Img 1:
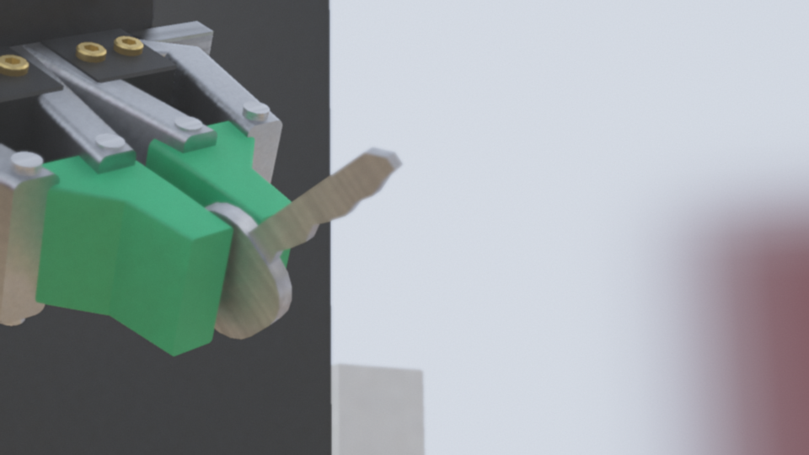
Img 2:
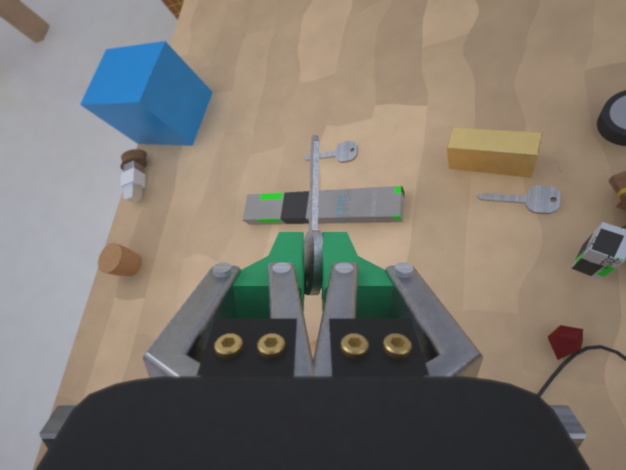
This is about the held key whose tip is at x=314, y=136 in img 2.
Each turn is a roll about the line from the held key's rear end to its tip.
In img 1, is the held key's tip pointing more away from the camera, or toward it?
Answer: Toward

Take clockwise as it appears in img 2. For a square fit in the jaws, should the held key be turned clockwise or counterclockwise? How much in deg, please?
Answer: 12 degrees counterclockwise
